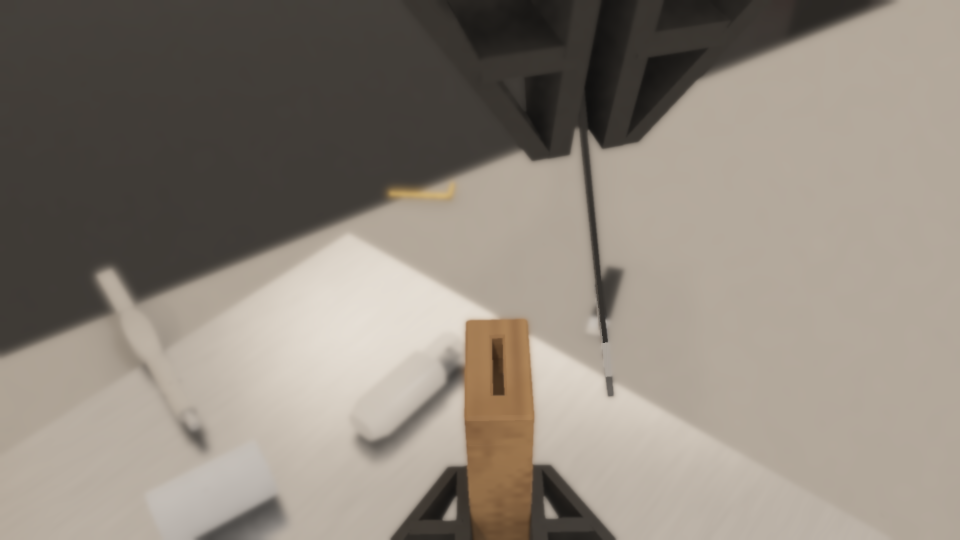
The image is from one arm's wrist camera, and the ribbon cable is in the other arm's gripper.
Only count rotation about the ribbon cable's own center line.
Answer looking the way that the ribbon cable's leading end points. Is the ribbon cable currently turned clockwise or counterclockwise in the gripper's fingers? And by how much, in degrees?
Clockwise, 15°
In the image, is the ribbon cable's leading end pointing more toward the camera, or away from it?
Away
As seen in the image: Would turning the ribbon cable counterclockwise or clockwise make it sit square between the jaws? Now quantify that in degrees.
Counterclockwise, 15°
